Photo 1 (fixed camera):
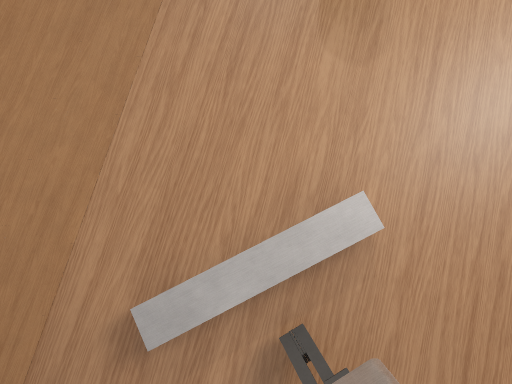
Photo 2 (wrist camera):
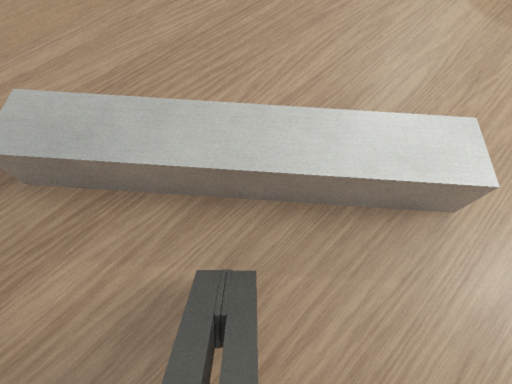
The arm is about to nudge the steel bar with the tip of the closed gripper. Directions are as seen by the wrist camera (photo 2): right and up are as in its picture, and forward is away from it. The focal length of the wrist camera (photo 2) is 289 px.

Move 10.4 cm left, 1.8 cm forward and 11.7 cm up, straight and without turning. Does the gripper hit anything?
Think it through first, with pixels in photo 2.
Path of the gripper's tip: (227, 284) to (17, 32)
Height above the table: 1.4 cm to 4.7 cm
After 6.3 cm, a finger hits the steel bar at (160, 164).
Answer: Yes.

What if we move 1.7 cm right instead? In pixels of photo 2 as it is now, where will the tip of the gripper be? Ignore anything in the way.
(265, 284)
